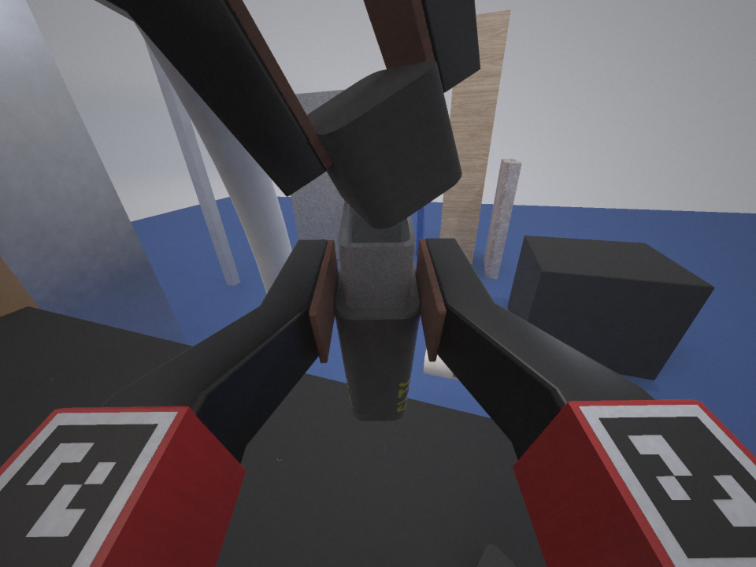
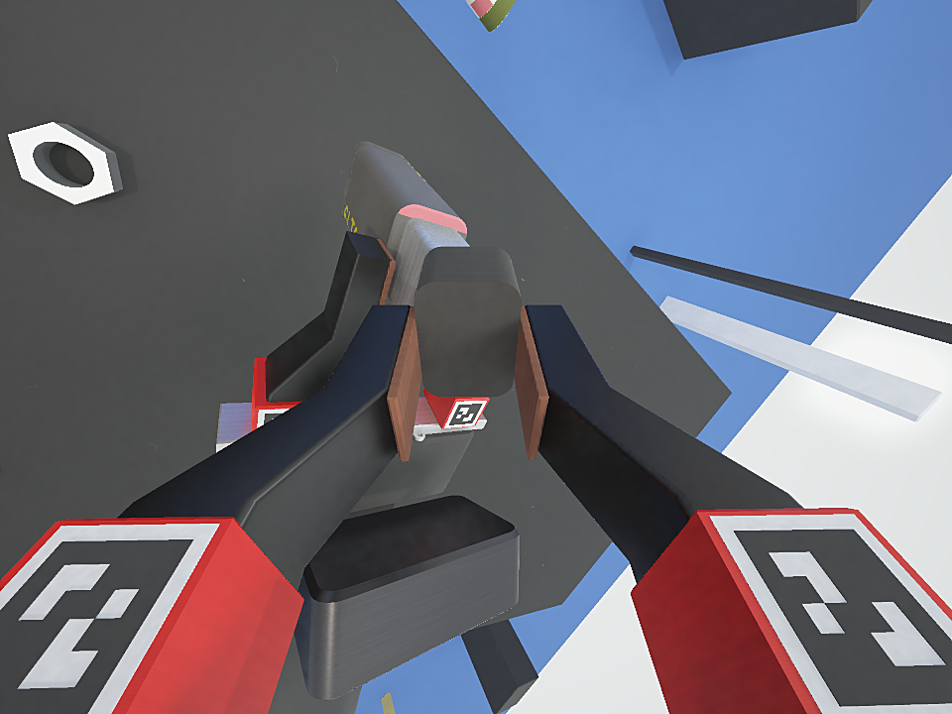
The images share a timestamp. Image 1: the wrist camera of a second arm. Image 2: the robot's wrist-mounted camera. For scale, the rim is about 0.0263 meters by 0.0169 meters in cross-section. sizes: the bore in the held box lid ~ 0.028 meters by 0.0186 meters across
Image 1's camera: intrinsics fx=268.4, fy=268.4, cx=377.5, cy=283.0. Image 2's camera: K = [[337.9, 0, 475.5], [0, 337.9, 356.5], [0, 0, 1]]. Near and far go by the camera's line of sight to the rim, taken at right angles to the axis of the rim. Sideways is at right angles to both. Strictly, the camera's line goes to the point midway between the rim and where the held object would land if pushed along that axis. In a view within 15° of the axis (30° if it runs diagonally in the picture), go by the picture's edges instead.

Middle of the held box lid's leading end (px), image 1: (392, 185)
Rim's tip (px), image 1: (376, 215)
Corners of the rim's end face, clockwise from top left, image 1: (345, 193), (406, 192), (417, 246), (336, 247)
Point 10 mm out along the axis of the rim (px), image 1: (375, 174)
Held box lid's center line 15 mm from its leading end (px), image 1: (364, 120)
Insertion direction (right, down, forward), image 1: [0.01, 0.73, 0.68]
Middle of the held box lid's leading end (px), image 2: (467, 304)
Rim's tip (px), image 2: (442, 297)
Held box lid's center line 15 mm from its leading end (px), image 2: (467, 336)
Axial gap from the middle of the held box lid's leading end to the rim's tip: 6 mm
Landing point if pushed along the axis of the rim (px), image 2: (458, 291)
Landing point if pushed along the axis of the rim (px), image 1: (391, 210)
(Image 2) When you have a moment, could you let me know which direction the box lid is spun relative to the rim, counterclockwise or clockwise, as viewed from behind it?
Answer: Counterclockwise
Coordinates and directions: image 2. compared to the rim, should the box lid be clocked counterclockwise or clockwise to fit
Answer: clockwise
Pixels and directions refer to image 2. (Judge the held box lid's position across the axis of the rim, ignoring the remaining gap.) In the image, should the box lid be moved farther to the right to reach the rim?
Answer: No
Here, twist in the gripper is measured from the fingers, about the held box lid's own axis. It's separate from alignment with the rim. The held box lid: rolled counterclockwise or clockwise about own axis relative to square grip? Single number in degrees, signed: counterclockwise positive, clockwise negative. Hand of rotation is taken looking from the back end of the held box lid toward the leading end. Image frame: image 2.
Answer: 0
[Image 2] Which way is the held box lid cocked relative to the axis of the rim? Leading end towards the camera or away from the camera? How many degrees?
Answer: Away, 18°
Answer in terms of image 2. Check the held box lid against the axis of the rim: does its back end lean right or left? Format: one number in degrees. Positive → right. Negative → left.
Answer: -17
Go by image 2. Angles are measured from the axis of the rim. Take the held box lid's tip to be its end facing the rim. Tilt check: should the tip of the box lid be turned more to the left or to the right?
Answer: left
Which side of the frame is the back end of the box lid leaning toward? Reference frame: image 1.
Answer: Left
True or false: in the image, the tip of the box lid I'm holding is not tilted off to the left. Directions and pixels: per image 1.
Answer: True
